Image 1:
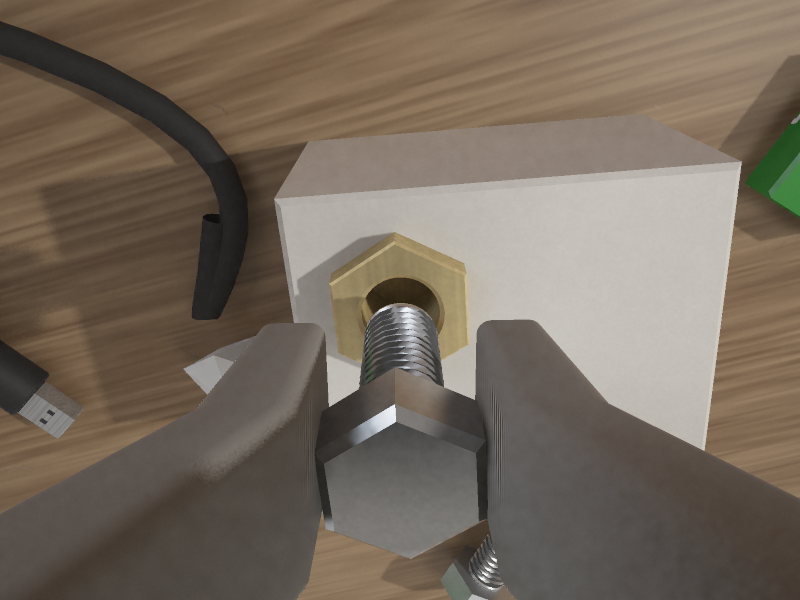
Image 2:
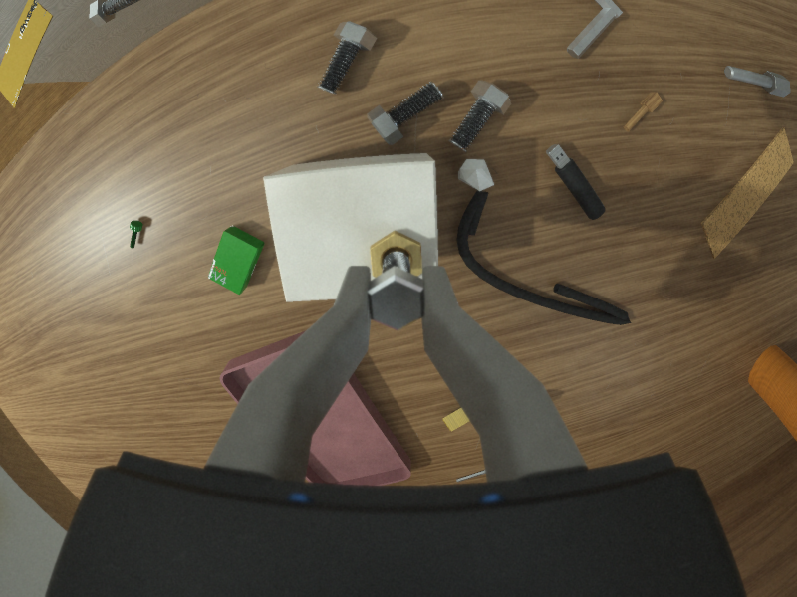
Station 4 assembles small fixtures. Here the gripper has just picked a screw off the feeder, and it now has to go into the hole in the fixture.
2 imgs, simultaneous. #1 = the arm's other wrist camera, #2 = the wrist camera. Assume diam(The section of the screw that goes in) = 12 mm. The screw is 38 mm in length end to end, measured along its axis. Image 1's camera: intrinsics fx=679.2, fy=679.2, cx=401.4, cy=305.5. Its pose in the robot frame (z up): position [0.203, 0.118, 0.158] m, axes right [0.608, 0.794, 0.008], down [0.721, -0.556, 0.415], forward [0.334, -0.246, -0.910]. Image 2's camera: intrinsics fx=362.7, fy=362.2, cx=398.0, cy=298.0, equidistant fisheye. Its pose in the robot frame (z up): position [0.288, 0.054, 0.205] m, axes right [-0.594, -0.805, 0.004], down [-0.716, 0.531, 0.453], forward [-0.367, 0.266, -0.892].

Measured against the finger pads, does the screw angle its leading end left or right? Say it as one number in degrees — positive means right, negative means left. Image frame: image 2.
0
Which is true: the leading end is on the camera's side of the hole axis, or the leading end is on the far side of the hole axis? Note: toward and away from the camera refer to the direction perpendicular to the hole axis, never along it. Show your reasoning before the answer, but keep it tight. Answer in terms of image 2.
Image 2: leading end at (396, 263), hole at (396, 261)
Image 1: leading end at (400, 334), hole at (400, 315)
Let g be the gap along the axis, d the offset away from image 2's camera, and s the offset to the right in image 2
s ≈ 0.0 mm
In image 2 it looks 1.0 mm out along the axis: 0.36 g + 0.93 d = 1.0
In image 1 it looks 3.1 mm out along the axis: 0.43 g - 0.9 d = 3.1
Solving: g = 5.2 mm, d = -0.9 mm
=> camera's side
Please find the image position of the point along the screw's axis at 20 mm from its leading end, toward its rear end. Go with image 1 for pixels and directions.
(401, 402)
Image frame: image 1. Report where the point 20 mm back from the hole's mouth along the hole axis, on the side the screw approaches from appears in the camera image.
(401, 376)
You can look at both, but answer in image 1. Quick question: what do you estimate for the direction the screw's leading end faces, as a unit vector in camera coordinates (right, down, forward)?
[-0.01, -0.41, 0.91]
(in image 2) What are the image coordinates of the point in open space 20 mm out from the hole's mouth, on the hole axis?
(396, 279)
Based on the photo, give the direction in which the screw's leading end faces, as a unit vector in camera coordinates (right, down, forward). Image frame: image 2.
[0.00, -0.45, 0.89]
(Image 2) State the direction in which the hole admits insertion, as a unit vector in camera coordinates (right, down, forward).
[0.00, -0.45, 0.89]
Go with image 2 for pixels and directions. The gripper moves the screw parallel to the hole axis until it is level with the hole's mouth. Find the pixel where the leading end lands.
(396, 259)
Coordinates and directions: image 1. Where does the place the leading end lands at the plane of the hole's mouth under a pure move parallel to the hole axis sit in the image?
(400, 320)
